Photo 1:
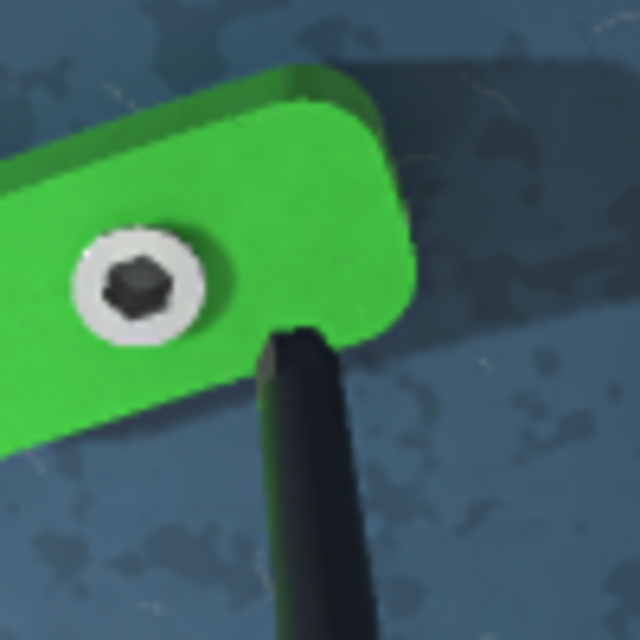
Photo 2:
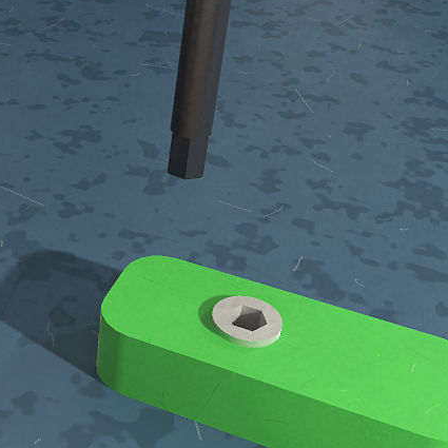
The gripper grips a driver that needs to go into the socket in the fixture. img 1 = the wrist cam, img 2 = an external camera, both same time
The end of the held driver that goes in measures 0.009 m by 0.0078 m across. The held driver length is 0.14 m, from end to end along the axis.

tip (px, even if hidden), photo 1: (296, 357)
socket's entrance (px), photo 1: (138, 288)
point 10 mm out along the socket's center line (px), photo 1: (131, 318)
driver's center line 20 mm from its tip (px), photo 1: (307, 454)
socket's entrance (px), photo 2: (247, 317)
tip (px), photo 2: (185, 172)
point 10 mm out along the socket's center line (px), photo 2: (253, 283)
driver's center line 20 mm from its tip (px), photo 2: (196, 86)
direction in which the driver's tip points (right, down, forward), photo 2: [-0.07, 0.90, 0.44]
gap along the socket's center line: 32.4 mm
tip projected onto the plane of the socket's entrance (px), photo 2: (169, 287)
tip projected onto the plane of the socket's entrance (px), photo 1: (298, 254)
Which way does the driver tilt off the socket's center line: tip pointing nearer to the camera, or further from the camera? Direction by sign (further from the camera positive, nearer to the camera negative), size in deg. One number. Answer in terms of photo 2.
-7
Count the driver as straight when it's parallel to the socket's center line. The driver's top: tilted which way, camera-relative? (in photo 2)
Away from the camera.
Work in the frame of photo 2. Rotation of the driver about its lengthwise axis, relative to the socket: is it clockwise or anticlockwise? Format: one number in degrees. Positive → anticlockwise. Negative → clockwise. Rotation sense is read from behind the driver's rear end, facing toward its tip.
-14
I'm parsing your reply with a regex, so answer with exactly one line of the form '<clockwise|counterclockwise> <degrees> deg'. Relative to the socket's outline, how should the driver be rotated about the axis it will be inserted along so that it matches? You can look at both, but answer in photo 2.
counterclockwise 14 deg
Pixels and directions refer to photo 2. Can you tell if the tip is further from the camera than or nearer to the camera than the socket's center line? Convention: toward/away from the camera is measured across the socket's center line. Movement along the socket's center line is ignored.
further
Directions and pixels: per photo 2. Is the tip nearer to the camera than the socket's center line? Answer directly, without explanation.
no
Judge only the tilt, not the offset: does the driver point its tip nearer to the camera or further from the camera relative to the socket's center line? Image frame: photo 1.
nearer
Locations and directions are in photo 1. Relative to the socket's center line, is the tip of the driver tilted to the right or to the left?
left
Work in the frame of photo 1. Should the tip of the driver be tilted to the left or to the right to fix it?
The tip should be tilted to the right.
